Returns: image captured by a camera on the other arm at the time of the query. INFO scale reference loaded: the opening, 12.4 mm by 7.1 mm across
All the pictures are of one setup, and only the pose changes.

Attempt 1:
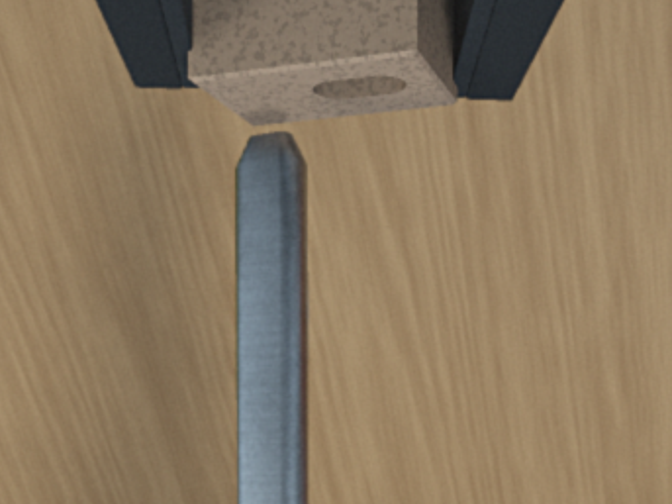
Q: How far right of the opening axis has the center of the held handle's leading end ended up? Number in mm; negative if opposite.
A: -11.6

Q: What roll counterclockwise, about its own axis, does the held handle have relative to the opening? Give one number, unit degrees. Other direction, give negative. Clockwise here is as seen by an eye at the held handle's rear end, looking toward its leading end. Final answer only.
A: 11

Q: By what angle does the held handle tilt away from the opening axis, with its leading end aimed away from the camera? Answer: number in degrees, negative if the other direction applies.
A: -1

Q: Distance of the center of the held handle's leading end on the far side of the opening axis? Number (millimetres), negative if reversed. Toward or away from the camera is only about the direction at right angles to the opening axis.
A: 4.7

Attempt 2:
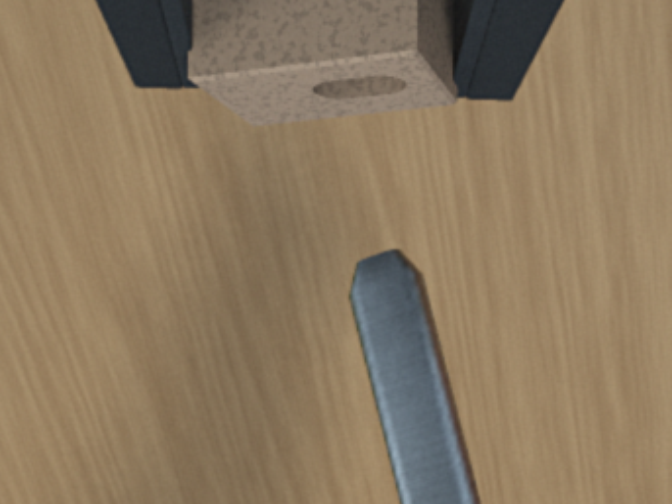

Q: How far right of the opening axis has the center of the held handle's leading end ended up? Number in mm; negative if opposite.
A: 2.5

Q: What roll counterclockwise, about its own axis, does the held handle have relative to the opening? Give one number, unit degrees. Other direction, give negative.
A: 1

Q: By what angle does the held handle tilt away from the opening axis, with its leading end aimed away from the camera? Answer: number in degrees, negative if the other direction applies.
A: 5

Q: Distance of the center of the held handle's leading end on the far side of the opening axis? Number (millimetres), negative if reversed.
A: 3.3

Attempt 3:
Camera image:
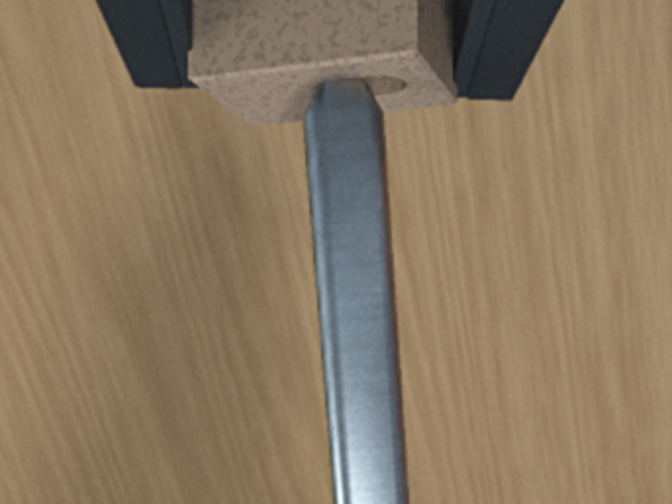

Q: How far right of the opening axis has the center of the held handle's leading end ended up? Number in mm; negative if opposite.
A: -2.4

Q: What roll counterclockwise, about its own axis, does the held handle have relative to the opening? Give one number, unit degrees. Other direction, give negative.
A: -29

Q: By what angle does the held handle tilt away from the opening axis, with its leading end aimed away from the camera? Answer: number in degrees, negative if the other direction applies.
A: -11

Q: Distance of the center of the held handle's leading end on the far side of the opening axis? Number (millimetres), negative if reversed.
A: -3.9

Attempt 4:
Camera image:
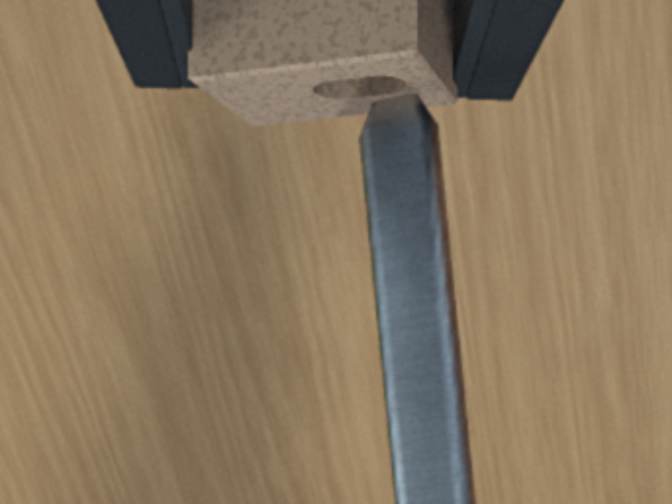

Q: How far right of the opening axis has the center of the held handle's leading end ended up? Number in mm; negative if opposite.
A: 4.6

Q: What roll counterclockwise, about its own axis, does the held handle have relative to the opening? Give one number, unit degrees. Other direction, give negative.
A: 0

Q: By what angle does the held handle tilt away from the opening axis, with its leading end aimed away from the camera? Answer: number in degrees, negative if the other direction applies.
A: 1

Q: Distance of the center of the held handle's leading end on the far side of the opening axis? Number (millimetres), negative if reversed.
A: -1.9

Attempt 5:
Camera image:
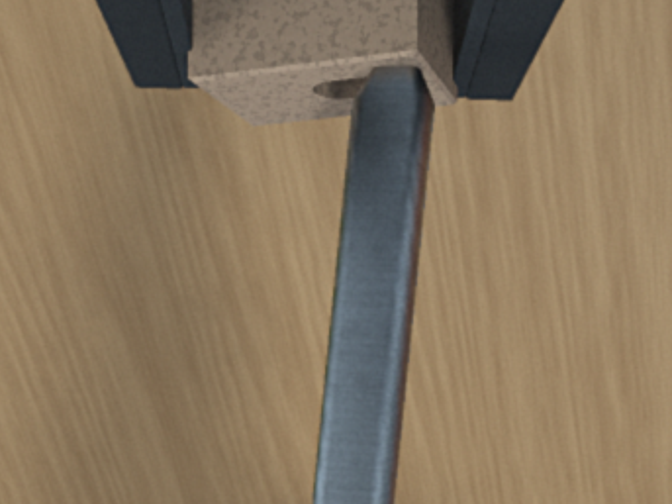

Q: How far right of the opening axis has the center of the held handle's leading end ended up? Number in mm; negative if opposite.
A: 4.6

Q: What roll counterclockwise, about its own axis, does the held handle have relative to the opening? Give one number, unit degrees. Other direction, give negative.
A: 1

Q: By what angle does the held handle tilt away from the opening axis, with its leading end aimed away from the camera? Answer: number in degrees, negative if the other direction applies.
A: 1

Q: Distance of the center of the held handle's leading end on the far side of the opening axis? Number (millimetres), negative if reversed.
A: -7.4

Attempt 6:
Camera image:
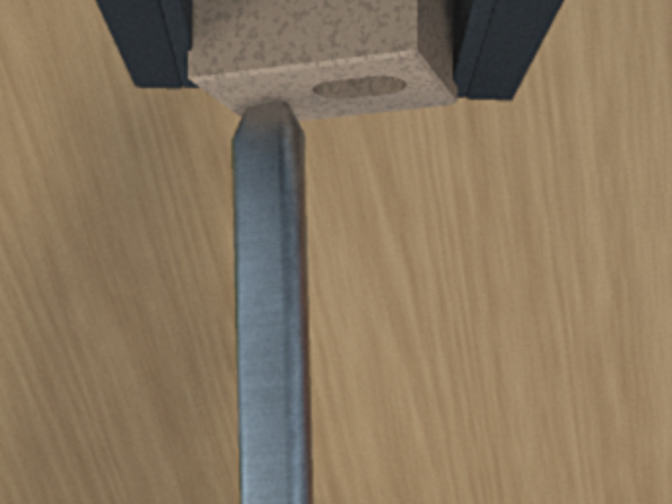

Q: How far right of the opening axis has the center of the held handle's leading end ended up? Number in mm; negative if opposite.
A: -12.0

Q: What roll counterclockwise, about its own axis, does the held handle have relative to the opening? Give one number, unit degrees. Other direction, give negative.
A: 7

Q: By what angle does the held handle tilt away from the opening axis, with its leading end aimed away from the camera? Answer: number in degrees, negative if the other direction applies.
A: 3

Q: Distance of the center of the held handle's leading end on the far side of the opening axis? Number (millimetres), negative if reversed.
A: 4.4
